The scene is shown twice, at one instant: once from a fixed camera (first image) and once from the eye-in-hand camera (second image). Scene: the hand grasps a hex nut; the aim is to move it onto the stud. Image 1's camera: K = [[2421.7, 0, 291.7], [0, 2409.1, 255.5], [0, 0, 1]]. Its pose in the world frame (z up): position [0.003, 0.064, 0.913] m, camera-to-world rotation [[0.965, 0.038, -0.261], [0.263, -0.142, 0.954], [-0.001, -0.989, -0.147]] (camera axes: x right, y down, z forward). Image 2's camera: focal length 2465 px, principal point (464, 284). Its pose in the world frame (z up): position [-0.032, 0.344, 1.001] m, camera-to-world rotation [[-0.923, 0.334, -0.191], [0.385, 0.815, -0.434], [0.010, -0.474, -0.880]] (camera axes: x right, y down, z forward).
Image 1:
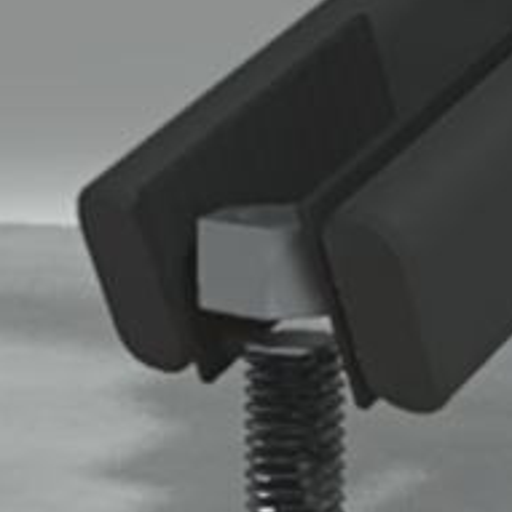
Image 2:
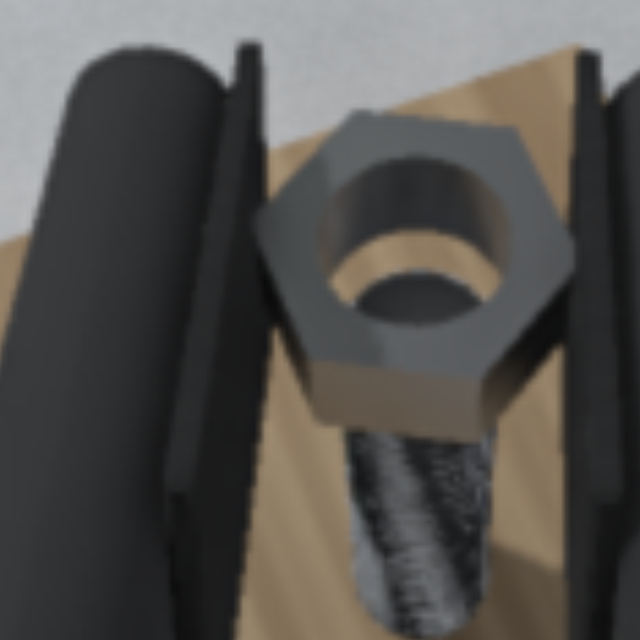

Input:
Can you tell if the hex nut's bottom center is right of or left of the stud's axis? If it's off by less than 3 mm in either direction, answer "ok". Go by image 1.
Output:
ok
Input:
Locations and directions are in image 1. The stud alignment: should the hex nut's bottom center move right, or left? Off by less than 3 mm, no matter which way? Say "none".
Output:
none
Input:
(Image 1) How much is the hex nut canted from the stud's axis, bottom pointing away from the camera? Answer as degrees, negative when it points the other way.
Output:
0
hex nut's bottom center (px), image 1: (294, 304)
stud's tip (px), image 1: (294, 337)
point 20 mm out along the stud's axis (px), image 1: (294, 128)
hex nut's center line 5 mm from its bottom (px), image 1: (294, 252)
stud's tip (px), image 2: (418, 337)
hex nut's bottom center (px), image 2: (416, 312)
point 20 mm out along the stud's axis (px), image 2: (415, 162)
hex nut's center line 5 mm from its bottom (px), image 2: (415, 270)
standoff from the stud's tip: 3 mm
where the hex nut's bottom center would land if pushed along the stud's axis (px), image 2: (416, 337)
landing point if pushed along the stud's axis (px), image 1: (294, 338)
